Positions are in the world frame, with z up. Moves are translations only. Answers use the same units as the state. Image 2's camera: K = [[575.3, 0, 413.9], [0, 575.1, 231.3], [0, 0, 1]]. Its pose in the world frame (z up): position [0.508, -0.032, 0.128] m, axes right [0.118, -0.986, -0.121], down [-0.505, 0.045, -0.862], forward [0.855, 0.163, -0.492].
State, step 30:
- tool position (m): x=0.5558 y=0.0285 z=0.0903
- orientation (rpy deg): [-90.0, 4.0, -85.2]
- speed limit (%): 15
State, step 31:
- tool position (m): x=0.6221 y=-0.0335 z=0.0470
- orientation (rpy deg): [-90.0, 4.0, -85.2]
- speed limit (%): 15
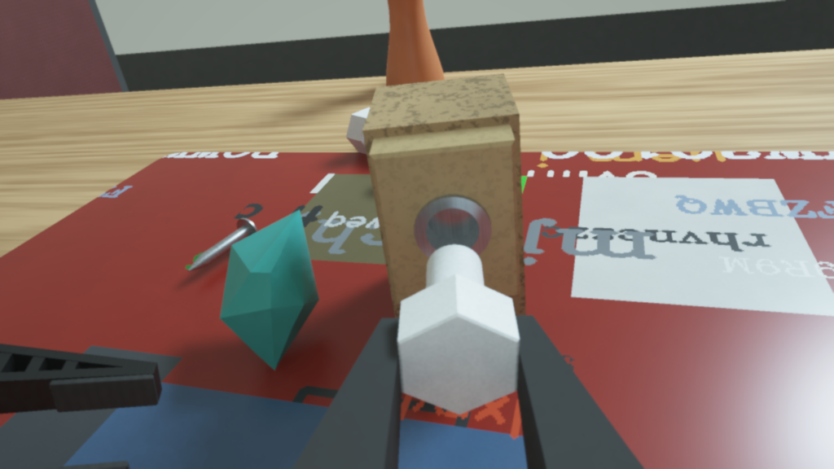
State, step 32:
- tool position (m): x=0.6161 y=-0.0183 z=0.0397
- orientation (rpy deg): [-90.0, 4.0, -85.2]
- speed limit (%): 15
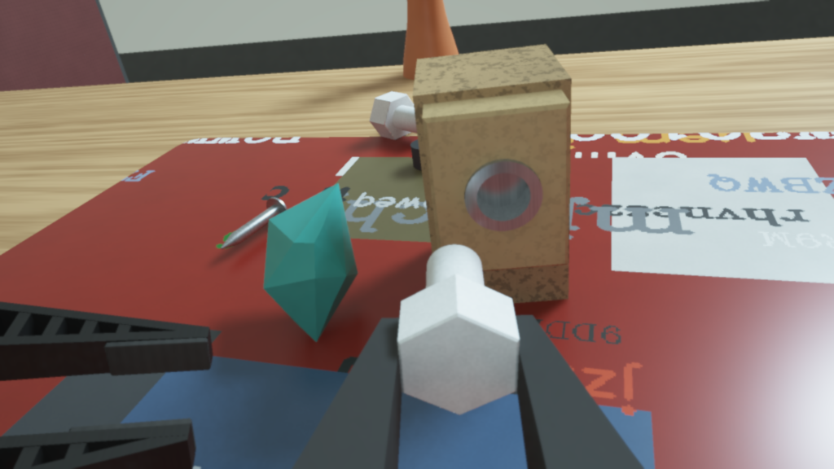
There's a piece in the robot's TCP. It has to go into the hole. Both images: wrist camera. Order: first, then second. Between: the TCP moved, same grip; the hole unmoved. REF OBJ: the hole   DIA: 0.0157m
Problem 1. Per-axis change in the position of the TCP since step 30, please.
x=0.0603 y=-0.0468 z=-0.0506
